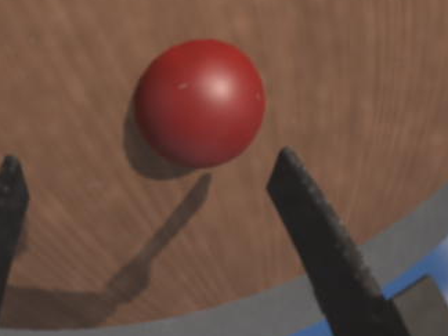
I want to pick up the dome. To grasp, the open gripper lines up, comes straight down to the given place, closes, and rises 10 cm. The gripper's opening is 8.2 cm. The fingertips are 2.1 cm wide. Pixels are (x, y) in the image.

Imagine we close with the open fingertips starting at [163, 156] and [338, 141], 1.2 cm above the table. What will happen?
A finger hits the dome on the way in.
